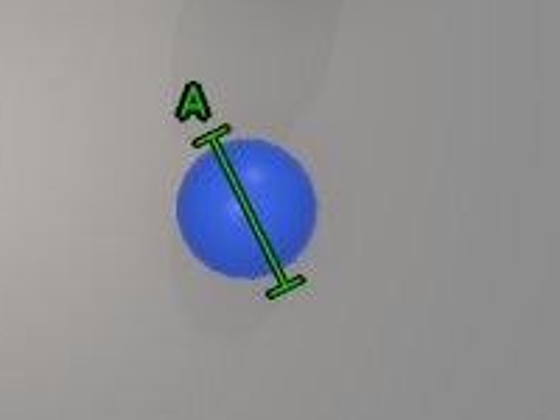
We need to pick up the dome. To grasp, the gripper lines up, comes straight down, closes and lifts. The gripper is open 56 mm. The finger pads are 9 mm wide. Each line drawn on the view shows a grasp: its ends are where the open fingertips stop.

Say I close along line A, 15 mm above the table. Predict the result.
It slips out of the fingers as they lift.
